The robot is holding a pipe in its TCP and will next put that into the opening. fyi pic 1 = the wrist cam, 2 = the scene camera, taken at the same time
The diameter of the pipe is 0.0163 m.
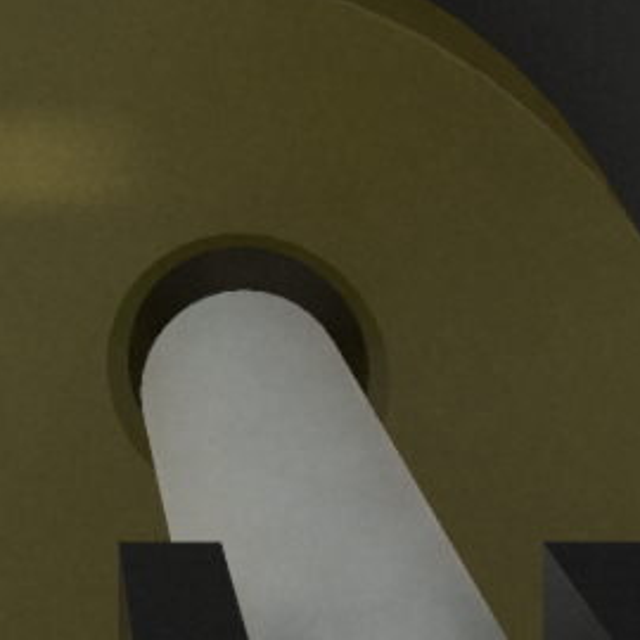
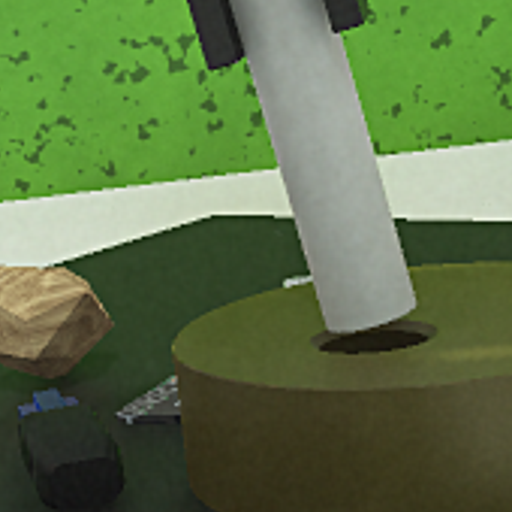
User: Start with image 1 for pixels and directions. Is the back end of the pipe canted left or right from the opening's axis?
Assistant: right

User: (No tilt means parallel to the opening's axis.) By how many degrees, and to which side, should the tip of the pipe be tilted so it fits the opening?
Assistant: 10° to the right

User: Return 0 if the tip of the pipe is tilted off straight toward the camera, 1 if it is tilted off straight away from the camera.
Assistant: 1

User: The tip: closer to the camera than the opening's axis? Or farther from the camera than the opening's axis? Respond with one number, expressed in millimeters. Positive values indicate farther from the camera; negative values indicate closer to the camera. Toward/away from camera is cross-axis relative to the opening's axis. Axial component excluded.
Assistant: 0.3

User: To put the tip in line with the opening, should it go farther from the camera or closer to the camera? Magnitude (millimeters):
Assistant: closer, 0.3 mm
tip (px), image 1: (244, 393)
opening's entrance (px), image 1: (246, 372)
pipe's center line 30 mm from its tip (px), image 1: (312, 568)
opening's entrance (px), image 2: (373, 336)
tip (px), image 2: (371, 315)
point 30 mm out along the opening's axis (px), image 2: (357, 166)
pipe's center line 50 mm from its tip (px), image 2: (290, 36)
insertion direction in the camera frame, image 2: [0.11, 0.96, 0.24]
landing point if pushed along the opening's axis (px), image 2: (373, 335)
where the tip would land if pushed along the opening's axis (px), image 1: (246, 375)

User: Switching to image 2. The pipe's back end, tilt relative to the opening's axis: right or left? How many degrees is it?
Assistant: left, 11°

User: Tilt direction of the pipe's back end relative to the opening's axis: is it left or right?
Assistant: left
